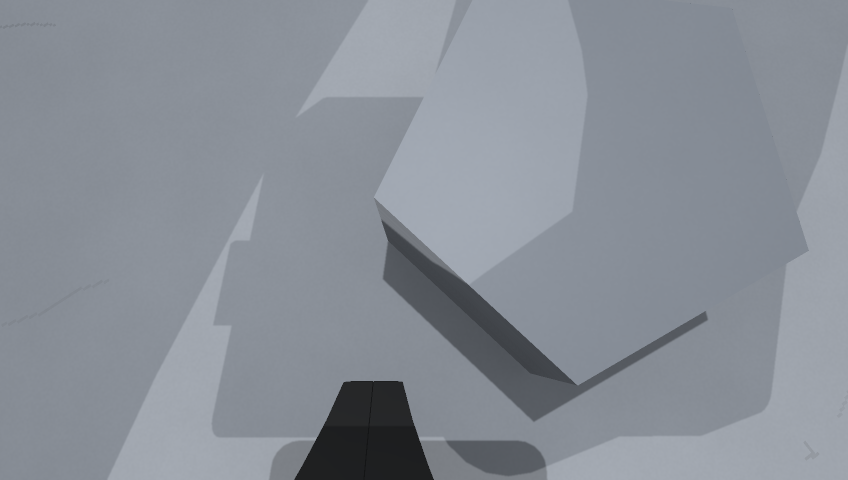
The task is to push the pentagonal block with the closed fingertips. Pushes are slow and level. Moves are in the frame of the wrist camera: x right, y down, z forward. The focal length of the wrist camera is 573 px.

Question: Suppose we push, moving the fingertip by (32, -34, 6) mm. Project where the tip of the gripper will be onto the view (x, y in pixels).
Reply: (521, 231)

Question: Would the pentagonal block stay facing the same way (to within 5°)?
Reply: Yes

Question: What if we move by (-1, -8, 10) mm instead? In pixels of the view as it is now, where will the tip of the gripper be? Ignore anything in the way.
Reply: (376, 345)

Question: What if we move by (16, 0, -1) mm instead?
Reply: (450, 391)

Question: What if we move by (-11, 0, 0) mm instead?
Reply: (323, 393)

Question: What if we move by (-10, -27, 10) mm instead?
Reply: (333, 261)

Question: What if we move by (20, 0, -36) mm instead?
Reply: (490, 458)

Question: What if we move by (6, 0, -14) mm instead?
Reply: (398, 411)
